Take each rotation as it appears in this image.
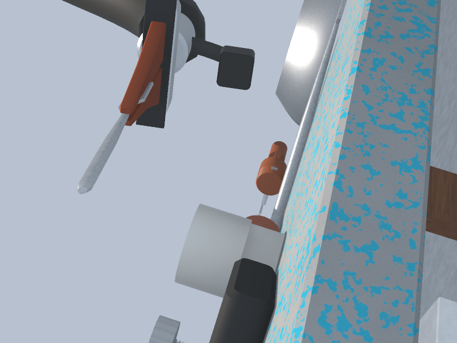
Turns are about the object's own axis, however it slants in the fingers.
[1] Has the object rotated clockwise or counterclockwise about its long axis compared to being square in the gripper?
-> Counterclockwise
